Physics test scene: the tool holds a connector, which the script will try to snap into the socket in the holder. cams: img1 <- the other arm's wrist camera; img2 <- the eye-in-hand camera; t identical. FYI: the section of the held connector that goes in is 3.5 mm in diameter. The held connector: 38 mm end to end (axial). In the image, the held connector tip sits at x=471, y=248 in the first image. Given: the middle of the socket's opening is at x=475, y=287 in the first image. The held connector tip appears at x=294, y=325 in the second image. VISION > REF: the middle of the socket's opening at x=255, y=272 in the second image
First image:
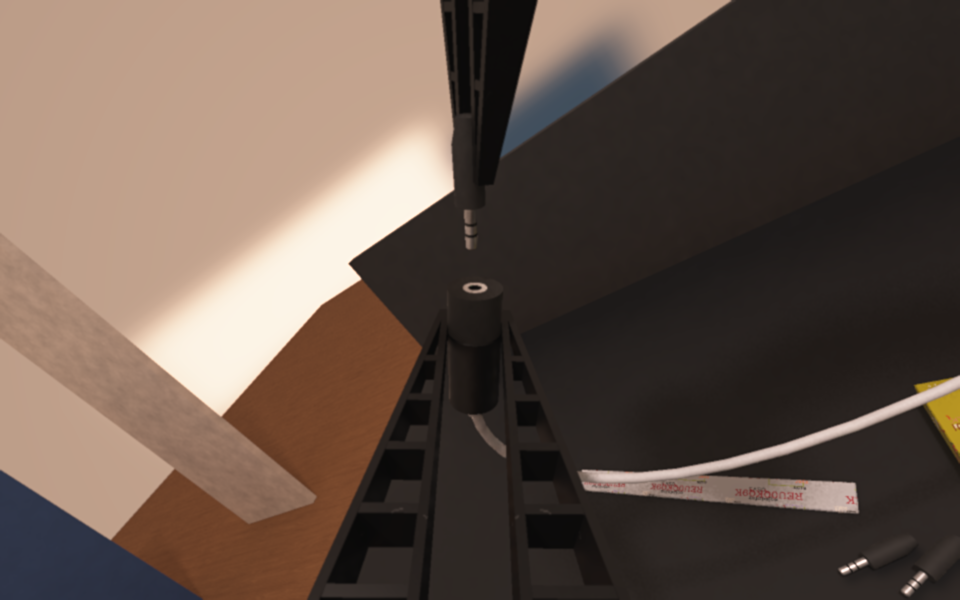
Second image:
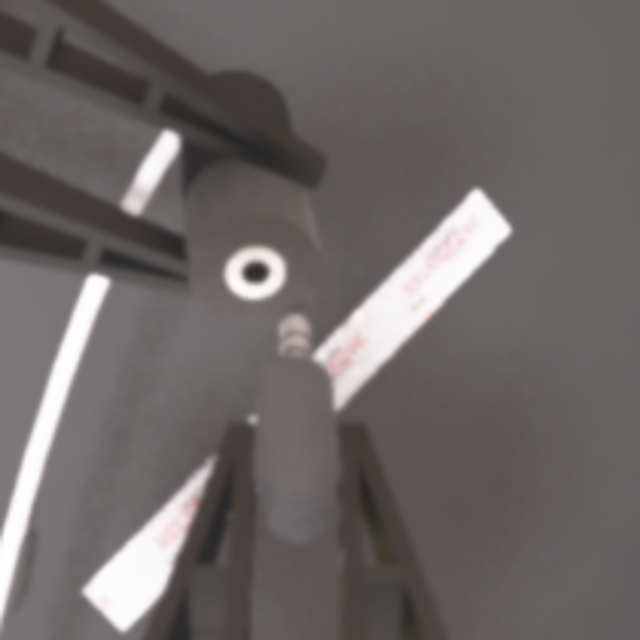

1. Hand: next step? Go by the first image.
Tilt the connector's back end 2° right and 7° farther from the camera, pivoting on its leading end. Shift the connector 1.1 mm right and 3.8 mm closer to the camera. Then guide it straight in.
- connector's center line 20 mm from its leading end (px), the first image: x=469, y=183
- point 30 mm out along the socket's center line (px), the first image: x=476, y=189
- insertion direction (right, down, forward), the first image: [-0.01, 0.89, 0.45]
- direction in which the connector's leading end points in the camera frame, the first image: [0.03, 0.83, 0.55]
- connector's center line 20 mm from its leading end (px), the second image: x=296, y=417
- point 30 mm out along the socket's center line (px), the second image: x=277, y=419
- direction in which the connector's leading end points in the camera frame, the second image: [-0.02, -0.52, 0.86]
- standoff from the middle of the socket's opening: 11.5 mm
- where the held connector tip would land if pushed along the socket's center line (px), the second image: x=285, y=274
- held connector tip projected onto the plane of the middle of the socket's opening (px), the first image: x=471, y=282
